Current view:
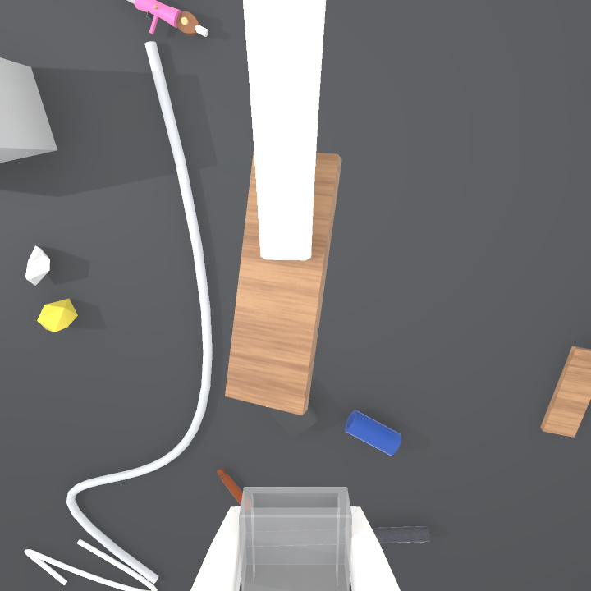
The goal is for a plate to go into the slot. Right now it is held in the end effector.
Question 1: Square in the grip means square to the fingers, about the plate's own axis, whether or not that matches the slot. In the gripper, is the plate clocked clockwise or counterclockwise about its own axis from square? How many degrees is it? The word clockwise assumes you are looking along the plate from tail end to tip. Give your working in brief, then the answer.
Across its tip, its midline runs from (228, 394) to (304, 413)
Square in the fingers, that would run from (224, 398) to (306, 408)
So it's rolled about 19° clockwise
Final answer: clockwise, 19°
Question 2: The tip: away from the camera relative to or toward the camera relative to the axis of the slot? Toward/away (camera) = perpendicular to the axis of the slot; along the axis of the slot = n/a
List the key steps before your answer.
Tip at (265, 403), slot at (295, 500)
Gap along the axis ≈ 22.5 mm
Pushed straight in, it lands at (267, 477)
Its miss has a component of 23.3 px away from the camera
Scale that way ≈ 2.65 px/mm
Offset = 23.3 / 2.65 = 8.8 mm
Final answer: away
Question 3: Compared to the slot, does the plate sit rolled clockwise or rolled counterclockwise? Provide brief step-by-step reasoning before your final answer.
Across its tip, its midline runs from (228, 394) to (304, 413)
Matched to the slot, that would run from (224, 398) to (306, 408)
So it's rolled about 19° clockwise
Final answer: clockwise
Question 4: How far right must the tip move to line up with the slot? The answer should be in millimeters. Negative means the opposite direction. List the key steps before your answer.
Tip at (265, 403), slot at (295, 500)
Gap along the axis ≈ 22.5 mm
Pushed straight in, it lands at (267, 477)
Its miss has a component of 28.0 px left
Scale that way ≈ 3.82 px/mm
Offset = 28.0 / 3.82 = 7.3 mm
Final answer: 7.3
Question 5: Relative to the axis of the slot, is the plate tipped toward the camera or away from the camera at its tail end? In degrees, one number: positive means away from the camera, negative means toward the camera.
9
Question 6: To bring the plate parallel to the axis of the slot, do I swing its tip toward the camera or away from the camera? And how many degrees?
away, 9°
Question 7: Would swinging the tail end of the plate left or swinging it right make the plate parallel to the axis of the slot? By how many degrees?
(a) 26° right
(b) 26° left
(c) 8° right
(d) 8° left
d
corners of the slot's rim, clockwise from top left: (252, 492), (338, 492), (340, 507), (250, 507)
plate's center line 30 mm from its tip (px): (280, 288)
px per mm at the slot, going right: 4.0
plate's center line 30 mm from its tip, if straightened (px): (263, 291)
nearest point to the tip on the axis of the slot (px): (295, 421)
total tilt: 12°
